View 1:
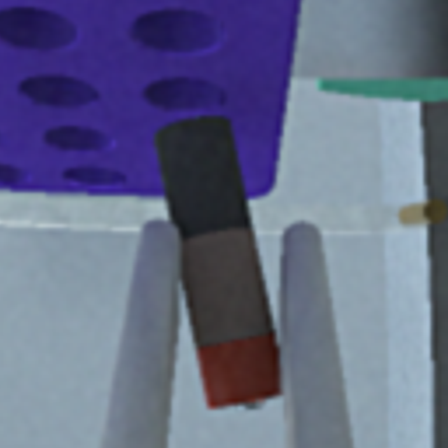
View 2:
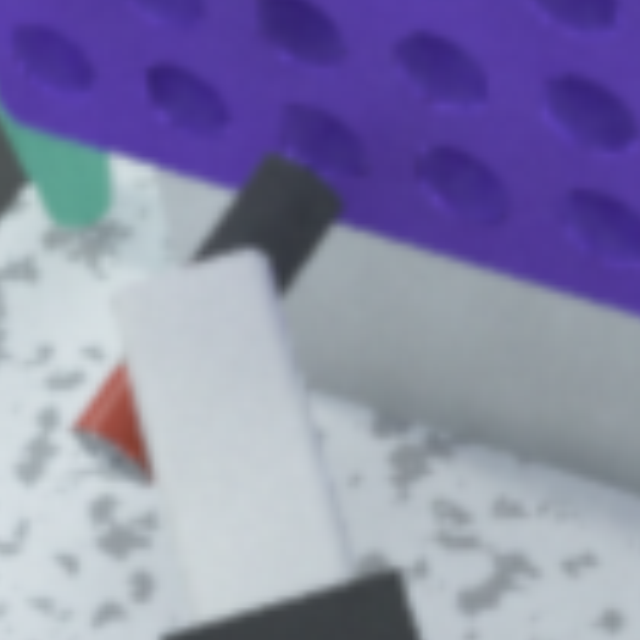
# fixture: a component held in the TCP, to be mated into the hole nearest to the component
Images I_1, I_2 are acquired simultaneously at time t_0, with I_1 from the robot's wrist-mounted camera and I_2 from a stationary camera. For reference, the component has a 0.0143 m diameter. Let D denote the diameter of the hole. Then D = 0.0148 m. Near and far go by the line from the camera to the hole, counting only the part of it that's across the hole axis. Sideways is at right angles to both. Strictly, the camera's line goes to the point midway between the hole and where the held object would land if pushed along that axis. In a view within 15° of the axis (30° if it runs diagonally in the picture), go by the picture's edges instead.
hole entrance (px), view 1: (184, 96)
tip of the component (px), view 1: (191, 127)
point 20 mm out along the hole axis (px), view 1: (180, 199)
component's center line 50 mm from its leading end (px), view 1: (248, 401)
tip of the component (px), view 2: (305, 181)
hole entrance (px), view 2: (322, 143)
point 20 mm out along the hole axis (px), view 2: (254, 239)
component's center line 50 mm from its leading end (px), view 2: (110, 458)
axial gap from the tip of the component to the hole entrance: 6 mm
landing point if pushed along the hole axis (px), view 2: (326, 151)
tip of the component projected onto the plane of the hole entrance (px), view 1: (193, 95)
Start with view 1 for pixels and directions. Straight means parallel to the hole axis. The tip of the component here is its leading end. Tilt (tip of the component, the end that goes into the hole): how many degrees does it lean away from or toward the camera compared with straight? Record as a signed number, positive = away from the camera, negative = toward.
-6.8°
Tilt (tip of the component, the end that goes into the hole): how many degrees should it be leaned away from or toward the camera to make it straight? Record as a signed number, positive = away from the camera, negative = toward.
6.8°
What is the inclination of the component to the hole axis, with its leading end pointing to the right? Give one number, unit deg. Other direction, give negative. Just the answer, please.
-13.0
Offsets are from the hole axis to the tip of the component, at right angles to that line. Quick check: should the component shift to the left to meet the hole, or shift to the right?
It should shift to the left.
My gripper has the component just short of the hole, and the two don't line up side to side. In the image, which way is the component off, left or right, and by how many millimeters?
Right, 2 mm
